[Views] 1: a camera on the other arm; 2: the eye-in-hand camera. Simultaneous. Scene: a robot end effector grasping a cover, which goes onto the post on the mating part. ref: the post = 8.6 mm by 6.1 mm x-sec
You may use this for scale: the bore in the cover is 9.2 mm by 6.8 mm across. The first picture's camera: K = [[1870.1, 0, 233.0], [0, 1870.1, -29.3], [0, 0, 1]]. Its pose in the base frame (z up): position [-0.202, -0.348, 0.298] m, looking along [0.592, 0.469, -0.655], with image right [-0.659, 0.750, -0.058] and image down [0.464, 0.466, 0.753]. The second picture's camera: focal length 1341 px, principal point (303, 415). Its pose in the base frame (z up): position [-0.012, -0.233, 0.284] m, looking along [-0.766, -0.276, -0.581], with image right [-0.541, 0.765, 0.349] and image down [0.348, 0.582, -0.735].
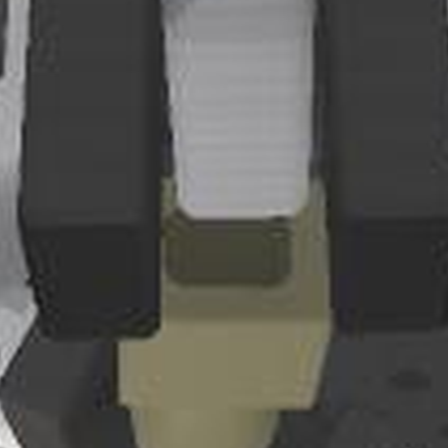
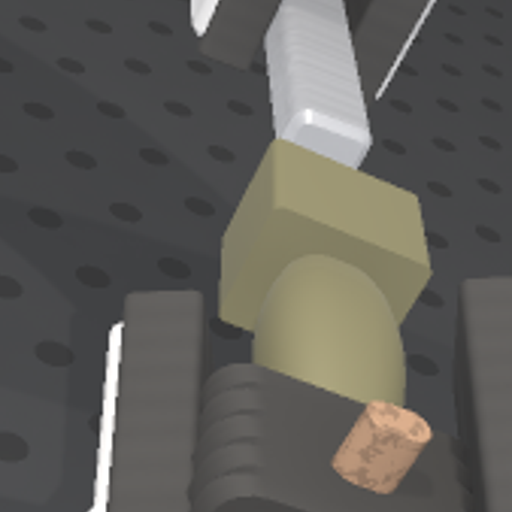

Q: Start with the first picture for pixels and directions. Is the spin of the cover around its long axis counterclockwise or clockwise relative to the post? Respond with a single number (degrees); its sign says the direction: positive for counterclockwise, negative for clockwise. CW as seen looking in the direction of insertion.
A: -0.7
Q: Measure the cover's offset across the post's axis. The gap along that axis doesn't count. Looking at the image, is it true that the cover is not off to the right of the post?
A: Yes
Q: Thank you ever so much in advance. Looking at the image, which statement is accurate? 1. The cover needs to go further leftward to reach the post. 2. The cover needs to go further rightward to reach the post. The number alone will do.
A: 2
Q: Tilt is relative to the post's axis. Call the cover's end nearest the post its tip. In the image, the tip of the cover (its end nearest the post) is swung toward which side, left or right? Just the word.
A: right
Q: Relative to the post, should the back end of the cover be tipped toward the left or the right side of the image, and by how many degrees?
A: Toward the right side, 5.7 degrees
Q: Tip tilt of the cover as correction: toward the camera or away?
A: As correction, the tip should be tilted 4.2° toward the camera.
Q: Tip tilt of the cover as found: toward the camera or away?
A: As found, the tip is tilted 4.2° away from the camera.
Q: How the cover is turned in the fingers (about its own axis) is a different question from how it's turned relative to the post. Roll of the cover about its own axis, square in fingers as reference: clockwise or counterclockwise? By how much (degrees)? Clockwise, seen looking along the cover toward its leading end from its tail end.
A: clockwise, 28.3°
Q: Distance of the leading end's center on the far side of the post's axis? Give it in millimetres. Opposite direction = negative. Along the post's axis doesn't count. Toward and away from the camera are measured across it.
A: 1.0
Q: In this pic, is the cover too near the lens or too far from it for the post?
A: Too far
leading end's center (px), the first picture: (227, 246)
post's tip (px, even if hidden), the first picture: (242, 183)
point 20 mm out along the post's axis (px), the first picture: (246, 317)
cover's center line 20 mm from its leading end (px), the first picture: (207, 383)
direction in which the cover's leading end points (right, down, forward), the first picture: [0.08, -0.65, -0.75]
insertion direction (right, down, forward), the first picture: [-0.02, -0.59, -0.80]
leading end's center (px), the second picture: (319, 219)
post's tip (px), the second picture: (325, 150)
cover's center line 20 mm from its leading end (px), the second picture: (327, 347)
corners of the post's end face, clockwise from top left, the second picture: (303, 121), (366, 143), (346, 178), (284, 156)
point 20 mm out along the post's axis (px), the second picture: (346, 280)
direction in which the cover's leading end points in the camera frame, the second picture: [-0.02, -0.63, 0.78]
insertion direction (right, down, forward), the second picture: [-0.08, -0.71, 0.70]
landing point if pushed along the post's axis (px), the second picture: (309, 153)
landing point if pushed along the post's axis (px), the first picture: (224, 171)
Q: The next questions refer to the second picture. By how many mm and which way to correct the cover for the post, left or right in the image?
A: 1.5 mm right
